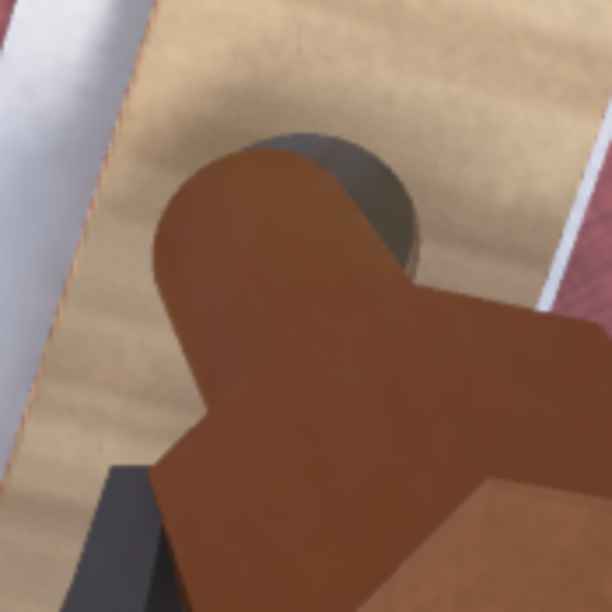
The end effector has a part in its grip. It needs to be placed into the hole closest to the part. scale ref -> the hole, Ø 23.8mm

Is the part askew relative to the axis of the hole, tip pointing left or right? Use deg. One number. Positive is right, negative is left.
-9

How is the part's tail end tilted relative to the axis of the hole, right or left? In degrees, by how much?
9° right

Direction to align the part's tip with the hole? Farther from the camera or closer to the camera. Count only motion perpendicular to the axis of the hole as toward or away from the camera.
farther

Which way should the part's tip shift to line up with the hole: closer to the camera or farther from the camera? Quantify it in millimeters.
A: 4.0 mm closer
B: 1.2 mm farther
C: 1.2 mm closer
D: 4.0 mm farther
D
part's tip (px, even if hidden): (252, 242)
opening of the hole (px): (301, 248)
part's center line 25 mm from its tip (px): (311, 346)
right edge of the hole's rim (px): (420, 232)
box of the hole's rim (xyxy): [180, 133, 420, 360]
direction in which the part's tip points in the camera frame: [-0.29, -0.17, 0.94]
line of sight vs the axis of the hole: 22°
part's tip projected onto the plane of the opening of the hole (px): (250, 216)
